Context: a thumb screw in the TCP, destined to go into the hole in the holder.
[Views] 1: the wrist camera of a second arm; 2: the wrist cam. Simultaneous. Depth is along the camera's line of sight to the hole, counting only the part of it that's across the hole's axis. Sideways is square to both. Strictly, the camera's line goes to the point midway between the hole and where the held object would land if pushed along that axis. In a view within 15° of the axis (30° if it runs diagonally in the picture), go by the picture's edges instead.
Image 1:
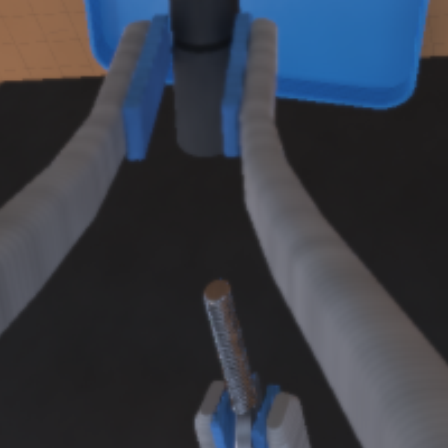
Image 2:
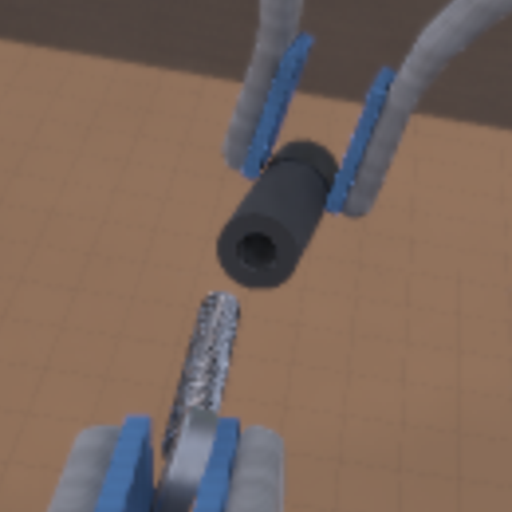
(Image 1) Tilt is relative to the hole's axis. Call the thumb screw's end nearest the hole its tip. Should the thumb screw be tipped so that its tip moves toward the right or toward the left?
Its tip should move toward the right.

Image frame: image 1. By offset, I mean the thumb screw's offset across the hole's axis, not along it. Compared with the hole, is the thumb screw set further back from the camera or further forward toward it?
Further forward

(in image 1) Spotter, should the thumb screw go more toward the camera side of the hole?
No

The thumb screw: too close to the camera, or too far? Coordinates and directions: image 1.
Too close

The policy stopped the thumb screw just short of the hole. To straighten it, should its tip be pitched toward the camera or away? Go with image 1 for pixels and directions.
Its tip should be pitched toward the camera.
